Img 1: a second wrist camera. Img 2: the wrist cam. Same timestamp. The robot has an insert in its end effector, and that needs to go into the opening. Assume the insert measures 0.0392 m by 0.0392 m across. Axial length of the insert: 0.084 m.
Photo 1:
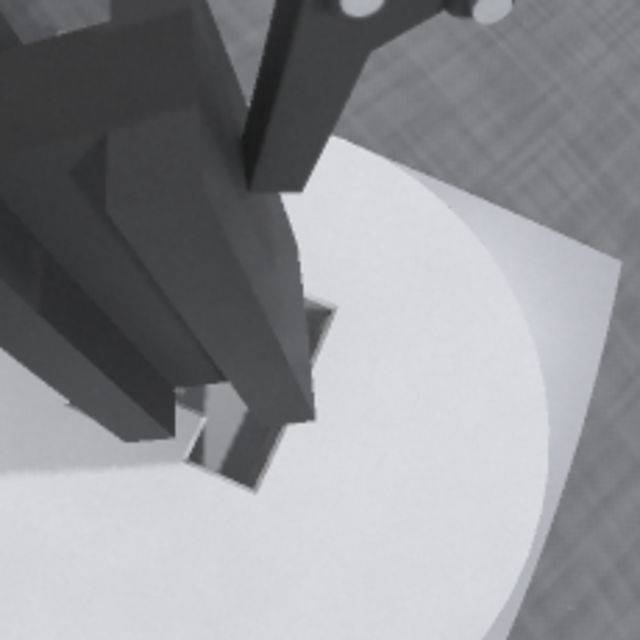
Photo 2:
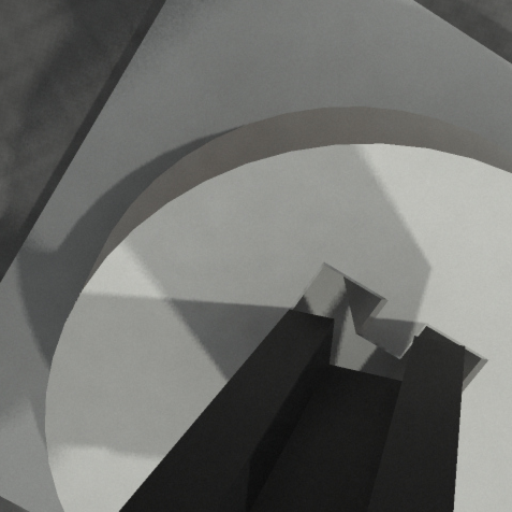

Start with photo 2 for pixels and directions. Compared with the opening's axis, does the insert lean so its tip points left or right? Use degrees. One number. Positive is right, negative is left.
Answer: 14
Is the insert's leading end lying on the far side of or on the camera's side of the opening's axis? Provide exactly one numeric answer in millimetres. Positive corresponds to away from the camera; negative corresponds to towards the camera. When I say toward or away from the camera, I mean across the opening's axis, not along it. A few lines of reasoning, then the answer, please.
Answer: Photo 2: tip at x=363, y=411, opening at x=351, y=384
Photo 1: tip at x=214, y=343, opening at x=204, y=356
Let g be the gap along the axis, d the offset away from photo 2's camera, and s the offset to the right in photo 2
s ≈ 1.7 mm
In photo 2 it looks 5.9 mm out along the axis: 0.58 g + 0.82 d - 0.01 s = 5.9
In photo 1 it looks 3.1 mm out along the axis: 0.21 g - 0.82 d + 0.52 s = 3.1
Solving: g = 10.3 mm, d = -0.1 mm
=> -0.1
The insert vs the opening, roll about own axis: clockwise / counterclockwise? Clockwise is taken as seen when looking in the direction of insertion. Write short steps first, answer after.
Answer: Across its tip, its midline runs from x=280, y=390 to x=453, y=433
Matched to the opening, that would run from x=293, y=354 to x=437, y=470
So it's rolled about 28° counterclockwise
=> counterclockwise
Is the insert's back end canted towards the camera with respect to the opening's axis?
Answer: yes
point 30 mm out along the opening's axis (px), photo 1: x=212, y=323
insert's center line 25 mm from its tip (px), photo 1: x=180, y=293
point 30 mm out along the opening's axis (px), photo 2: x=368, y=475
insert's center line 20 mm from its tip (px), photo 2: x=348, y=454
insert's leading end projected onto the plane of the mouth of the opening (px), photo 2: x=358, y=383
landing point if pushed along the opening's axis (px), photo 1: x=211, y=353
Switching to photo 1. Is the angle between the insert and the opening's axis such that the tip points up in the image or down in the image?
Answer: down
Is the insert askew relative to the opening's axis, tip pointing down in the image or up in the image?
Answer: down
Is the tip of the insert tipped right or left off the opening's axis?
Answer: right
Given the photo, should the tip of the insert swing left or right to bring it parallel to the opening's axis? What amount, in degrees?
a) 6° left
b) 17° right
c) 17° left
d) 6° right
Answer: c
